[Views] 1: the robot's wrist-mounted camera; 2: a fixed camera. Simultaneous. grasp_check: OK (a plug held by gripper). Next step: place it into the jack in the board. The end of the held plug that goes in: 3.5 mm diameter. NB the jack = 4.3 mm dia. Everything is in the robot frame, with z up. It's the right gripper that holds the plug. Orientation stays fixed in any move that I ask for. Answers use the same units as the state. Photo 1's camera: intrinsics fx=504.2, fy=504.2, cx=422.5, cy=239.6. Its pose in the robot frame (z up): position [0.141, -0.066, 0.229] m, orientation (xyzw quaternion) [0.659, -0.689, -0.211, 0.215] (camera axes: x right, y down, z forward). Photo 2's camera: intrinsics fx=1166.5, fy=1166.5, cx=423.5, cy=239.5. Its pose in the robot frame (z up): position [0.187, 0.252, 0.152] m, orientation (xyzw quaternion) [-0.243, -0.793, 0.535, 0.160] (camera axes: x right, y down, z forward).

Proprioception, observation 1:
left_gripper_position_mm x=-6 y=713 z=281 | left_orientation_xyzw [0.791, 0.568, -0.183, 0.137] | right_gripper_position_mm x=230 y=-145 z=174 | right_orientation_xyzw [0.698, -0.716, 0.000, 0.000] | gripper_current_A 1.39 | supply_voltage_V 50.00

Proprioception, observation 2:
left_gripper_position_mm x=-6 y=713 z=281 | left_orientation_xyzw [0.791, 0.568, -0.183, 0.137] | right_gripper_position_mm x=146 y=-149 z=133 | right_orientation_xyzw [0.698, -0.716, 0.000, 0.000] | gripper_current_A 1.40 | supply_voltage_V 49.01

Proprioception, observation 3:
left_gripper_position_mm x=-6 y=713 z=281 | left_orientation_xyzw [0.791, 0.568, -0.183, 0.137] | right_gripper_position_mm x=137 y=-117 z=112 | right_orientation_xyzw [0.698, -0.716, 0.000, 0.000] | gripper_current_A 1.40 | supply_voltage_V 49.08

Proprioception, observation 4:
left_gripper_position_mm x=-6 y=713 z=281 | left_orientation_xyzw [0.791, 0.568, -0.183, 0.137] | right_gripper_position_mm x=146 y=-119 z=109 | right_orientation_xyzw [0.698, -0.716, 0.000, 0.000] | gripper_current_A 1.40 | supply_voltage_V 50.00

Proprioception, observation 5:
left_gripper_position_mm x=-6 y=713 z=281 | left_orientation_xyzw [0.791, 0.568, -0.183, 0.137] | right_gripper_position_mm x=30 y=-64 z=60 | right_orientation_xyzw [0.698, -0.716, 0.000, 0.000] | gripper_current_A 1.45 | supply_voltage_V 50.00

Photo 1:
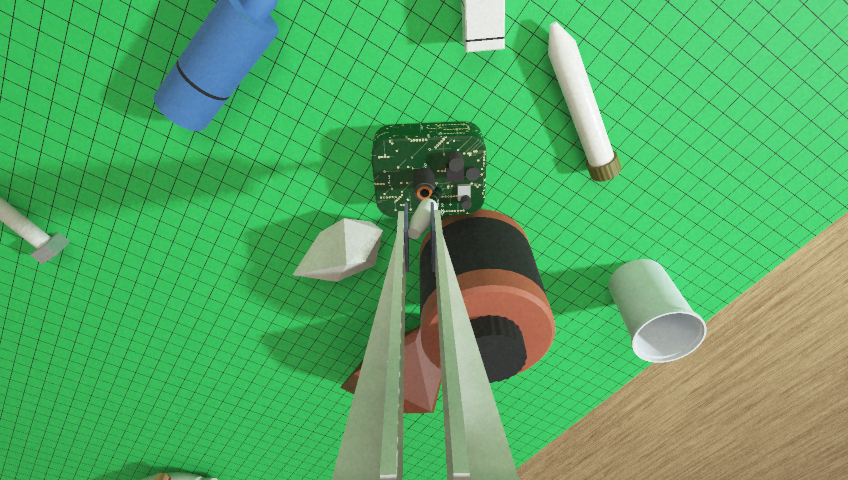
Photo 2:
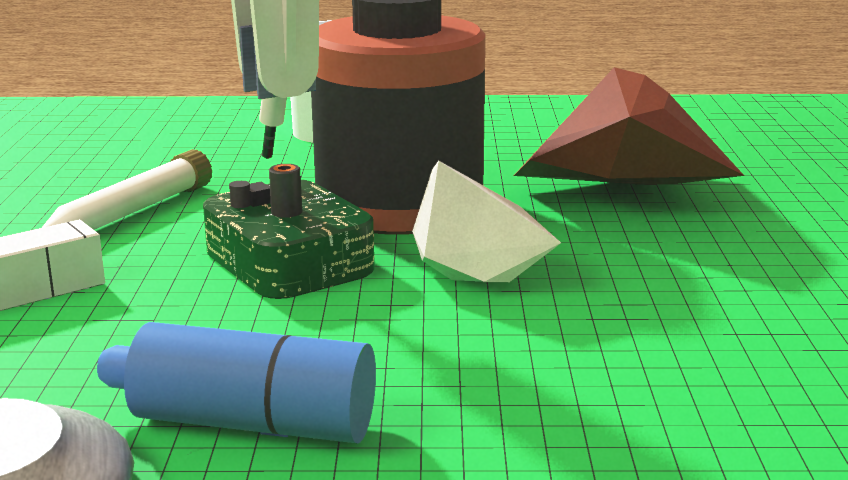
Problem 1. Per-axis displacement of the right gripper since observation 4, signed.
x=-116 y=55 z=-49
